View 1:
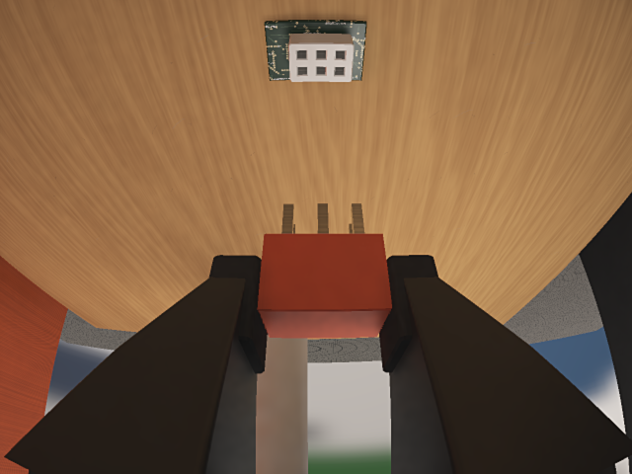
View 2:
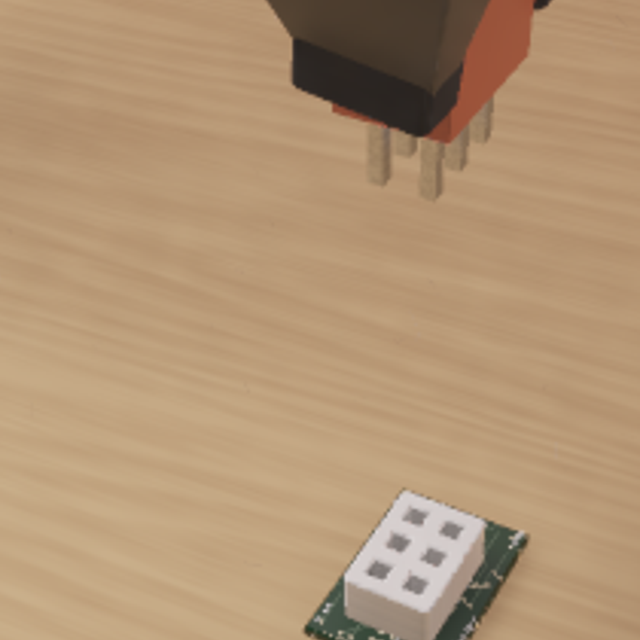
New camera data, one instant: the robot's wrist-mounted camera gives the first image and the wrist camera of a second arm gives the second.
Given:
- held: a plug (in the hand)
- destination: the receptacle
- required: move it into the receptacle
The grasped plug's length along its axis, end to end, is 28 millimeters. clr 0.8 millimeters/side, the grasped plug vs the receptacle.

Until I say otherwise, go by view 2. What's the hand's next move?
It's lined up and straight, so guide it straight in.
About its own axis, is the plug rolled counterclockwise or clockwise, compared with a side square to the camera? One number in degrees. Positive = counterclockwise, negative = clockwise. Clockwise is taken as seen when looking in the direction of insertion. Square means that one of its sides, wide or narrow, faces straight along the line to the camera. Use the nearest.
-25
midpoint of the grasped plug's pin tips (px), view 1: x=322, y=217
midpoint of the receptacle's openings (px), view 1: x=321, y=63
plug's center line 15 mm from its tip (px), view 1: x=323, y=270
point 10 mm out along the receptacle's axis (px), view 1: x=321, y=74
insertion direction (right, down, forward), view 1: [0.00, -0.83, 0.56]
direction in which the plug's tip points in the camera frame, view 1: [0.00, -0.83, 0.56]
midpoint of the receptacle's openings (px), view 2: x=415, y=548
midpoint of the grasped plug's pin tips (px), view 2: x=430, y=159
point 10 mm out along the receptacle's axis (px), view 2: x=417, y=514
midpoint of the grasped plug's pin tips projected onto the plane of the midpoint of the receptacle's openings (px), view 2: x=417, y=546
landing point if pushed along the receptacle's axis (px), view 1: x=319, y=63
